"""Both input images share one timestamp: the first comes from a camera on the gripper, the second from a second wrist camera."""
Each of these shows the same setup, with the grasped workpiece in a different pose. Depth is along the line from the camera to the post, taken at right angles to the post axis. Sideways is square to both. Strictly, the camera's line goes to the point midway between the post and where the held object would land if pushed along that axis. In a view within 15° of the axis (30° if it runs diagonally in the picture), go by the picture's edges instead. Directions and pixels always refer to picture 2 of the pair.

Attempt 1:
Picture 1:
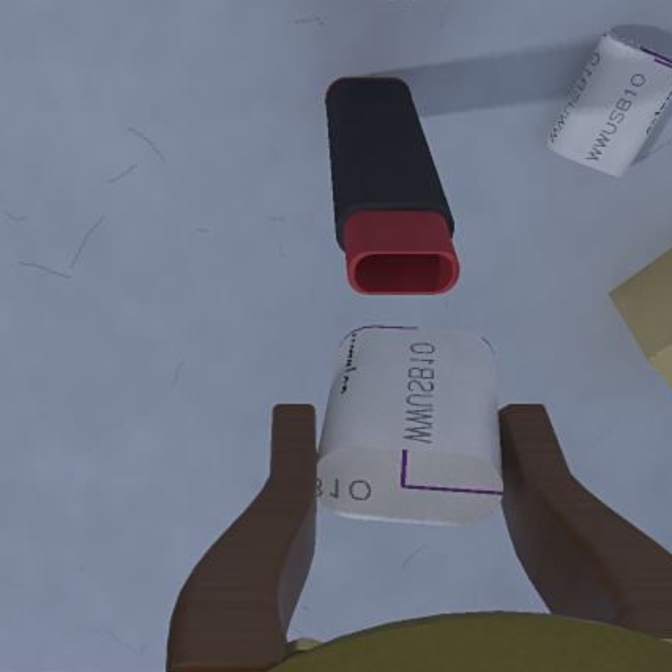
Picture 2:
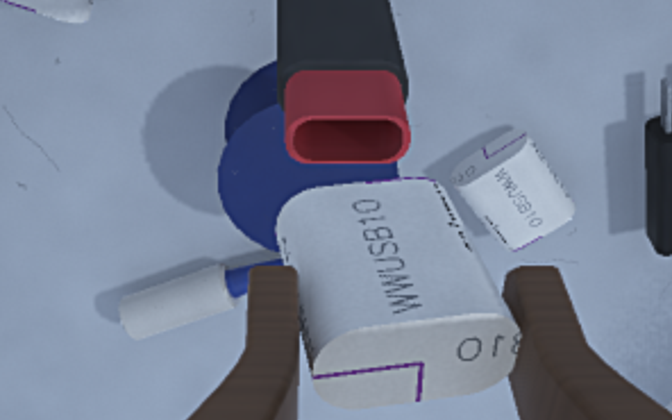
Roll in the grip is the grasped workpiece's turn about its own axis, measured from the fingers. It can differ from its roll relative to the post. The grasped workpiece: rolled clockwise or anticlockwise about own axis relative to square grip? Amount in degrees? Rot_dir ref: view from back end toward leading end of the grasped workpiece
2° anticlockwise
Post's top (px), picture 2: [348, 140]
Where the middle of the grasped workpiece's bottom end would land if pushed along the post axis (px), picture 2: [352, 130]

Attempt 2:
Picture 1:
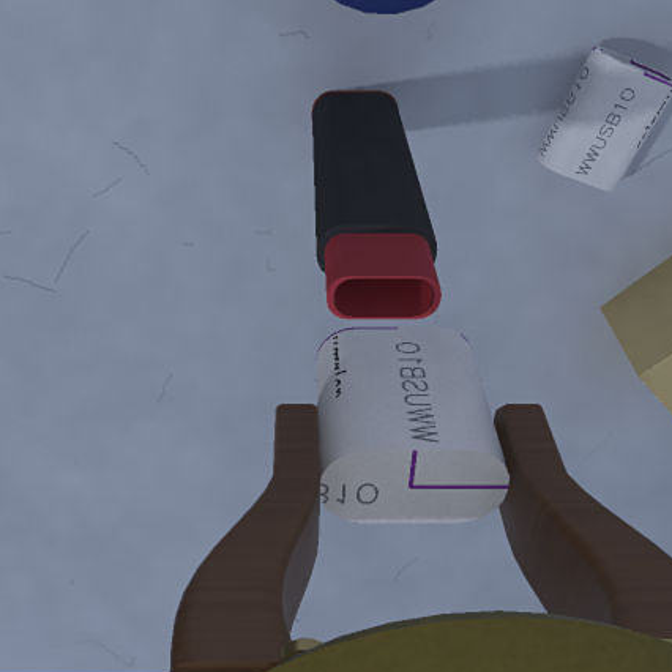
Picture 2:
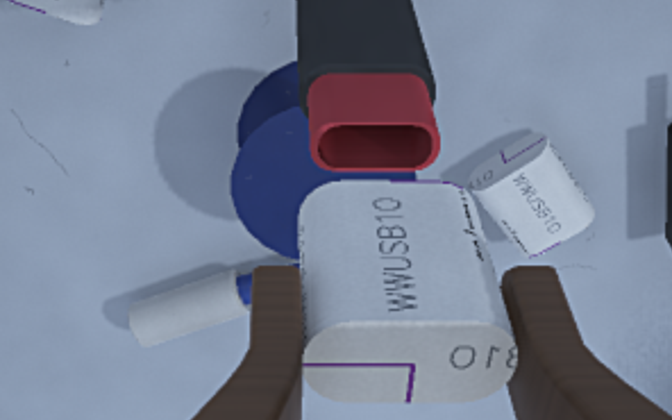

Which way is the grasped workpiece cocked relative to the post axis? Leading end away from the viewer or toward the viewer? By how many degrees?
0°

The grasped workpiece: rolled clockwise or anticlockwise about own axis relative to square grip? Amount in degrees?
0°
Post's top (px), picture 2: [375, 147]
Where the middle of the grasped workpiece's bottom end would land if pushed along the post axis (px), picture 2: [375, 147]

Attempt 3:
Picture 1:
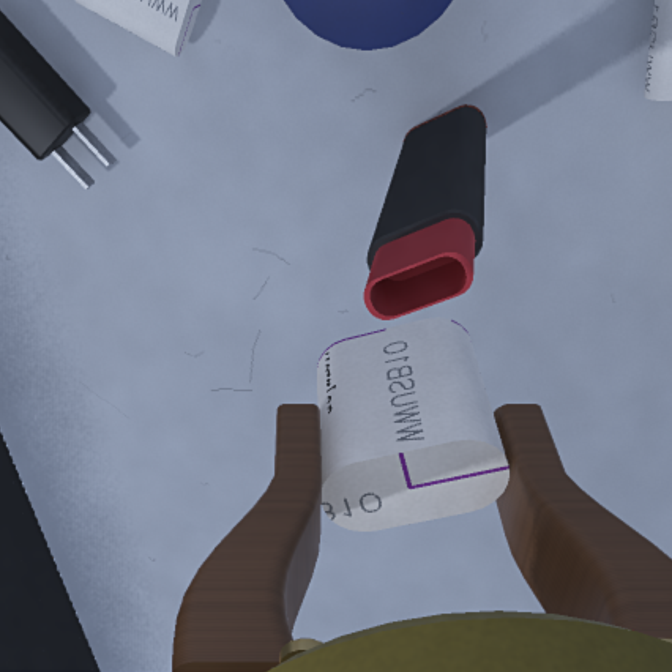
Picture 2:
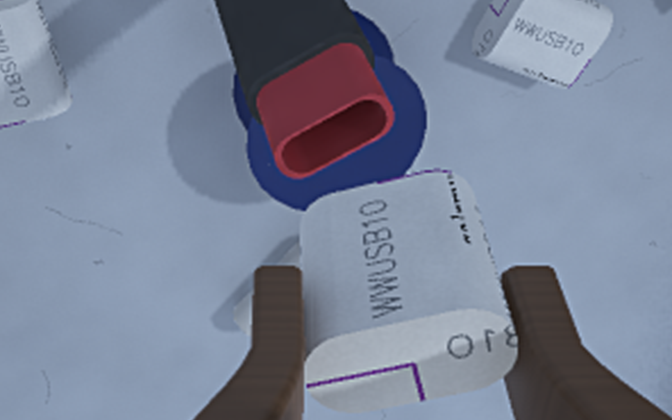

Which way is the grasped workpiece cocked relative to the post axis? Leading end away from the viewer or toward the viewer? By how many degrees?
8° away

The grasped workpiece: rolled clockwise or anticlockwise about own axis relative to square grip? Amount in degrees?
16° anticlockwise
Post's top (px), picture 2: [334, 137]
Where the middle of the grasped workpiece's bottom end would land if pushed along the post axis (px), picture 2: [345, 126]

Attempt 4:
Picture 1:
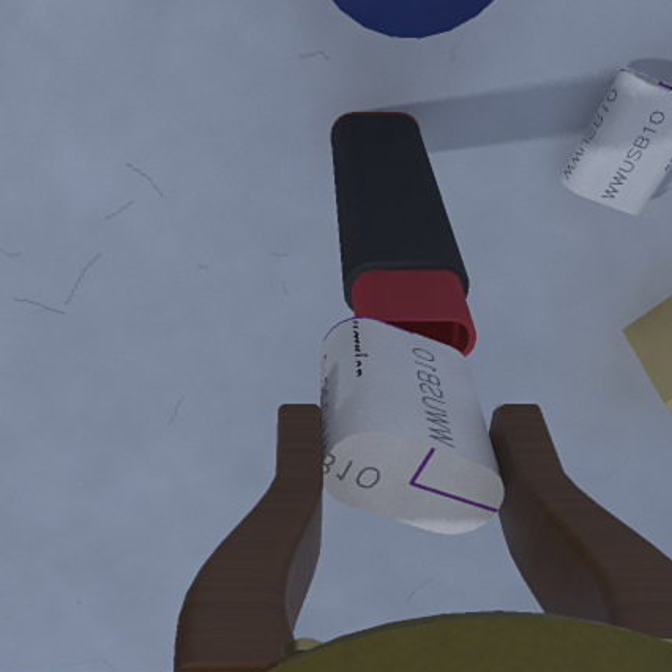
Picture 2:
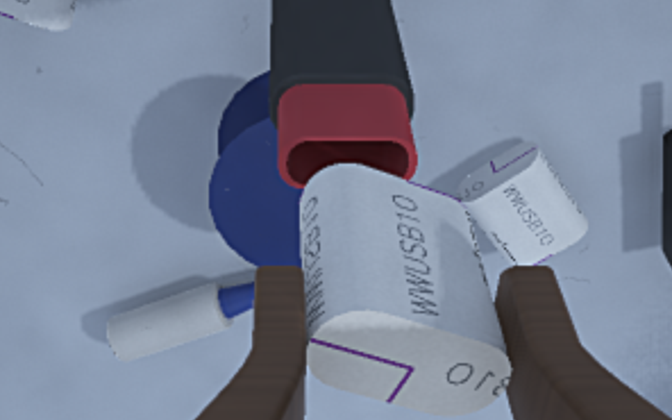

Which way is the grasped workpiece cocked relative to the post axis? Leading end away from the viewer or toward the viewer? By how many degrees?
2° toward

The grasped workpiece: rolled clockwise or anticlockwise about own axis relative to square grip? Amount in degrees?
22° clockwise
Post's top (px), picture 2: [347, 163]
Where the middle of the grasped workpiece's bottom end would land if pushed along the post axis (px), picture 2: [379, 176]

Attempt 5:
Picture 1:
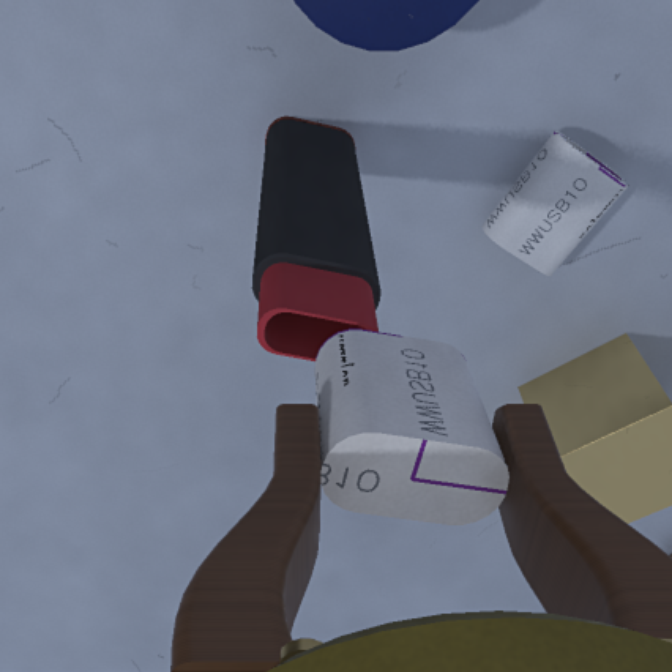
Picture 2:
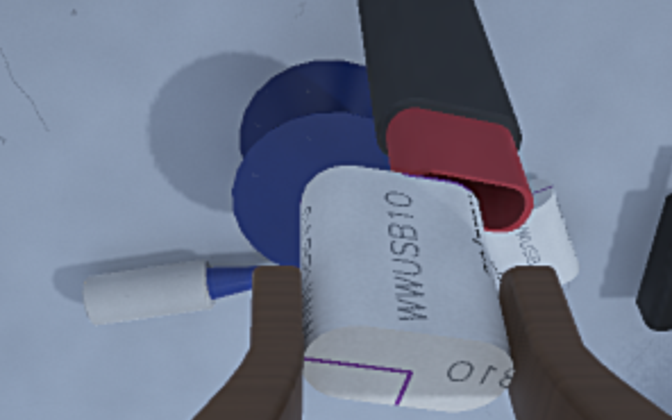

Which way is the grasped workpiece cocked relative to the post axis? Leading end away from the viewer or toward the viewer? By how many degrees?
3° toward

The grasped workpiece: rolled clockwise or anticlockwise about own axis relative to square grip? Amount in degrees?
10° clockwise
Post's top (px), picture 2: [464, 202]
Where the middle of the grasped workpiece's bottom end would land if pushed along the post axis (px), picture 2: [386, 186]
